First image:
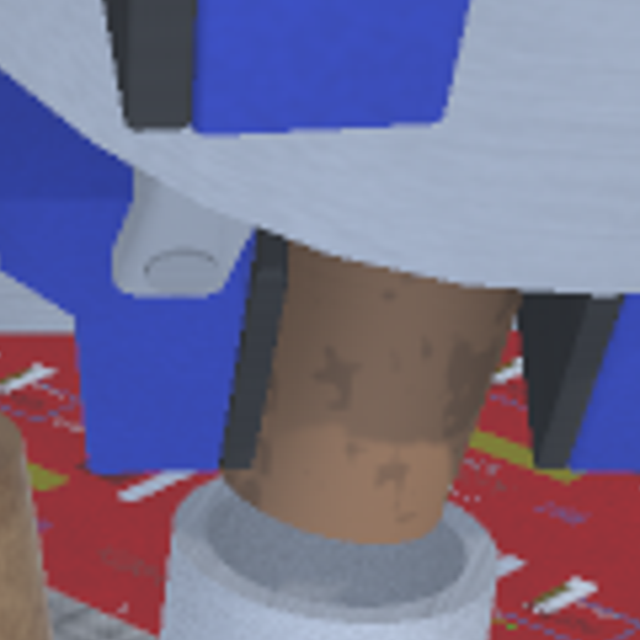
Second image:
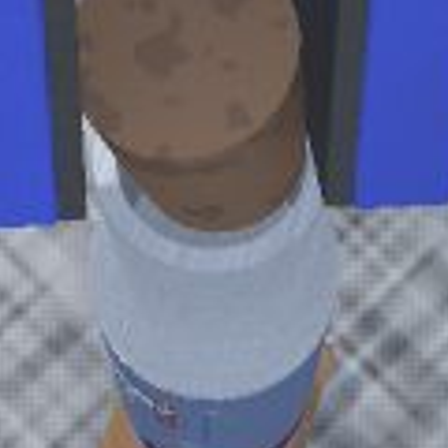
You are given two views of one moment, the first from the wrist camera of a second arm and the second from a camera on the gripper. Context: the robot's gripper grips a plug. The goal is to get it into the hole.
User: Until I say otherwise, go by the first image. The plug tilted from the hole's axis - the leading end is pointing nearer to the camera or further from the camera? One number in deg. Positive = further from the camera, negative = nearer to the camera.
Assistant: -2
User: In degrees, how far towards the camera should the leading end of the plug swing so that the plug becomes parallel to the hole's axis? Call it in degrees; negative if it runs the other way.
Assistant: -2
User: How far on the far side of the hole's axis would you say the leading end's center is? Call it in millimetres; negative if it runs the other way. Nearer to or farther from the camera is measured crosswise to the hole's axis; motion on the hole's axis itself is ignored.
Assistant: 0.7
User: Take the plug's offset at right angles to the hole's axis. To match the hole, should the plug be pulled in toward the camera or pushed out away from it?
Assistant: Pulled in
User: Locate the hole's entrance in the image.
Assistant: [335, 541]
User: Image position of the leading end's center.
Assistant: [329, 485]
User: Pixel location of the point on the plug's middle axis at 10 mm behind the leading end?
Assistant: [364, 360]
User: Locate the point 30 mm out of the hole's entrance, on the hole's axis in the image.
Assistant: [389, 150]
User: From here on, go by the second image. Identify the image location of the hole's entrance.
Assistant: [211, 157]
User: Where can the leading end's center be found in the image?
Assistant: [220, 150]
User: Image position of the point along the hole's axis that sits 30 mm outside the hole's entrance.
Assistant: [209, 22]
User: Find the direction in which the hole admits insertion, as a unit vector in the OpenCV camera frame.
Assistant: [0.02, 0.27, 0.96]
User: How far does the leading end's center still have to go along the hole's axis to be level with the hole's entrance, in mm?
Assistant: 3.9 mm
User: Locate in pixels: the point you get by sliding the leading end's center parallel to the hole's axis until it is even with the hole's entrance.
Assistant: [220, 164]
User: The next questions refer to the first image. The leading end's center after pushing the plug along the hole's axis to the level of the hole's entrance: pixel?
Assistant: [322, 534]
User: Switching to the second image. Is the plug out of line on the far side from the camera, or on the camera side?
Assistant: On the camera side, 0.8 mm.
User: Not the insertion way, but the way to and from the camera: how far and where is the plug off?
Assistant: 0.8 mm too close to the camera
